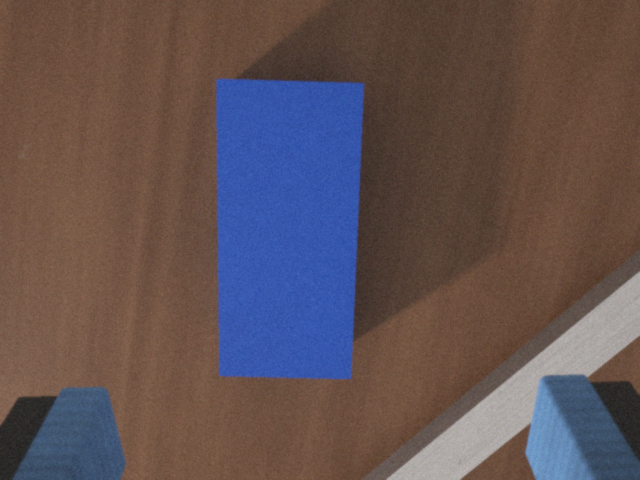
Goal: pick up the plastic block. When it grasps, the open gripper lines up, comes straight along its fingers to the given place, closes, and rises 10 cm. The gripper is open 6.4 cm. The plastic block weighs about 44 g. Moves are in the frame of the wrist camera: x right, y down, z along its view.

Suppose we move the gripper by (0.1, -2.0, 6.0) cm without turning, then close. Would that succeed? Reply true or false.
true

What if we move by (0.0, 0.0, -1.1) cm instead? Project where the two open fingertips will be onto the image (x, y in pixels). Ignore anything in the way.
(89, 452) and (561, 440)

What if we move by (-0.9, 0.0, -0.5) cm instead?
(45, 436) and (481, 425)

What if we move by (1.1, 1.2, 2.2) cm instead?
(216, 454) and (549, 446)
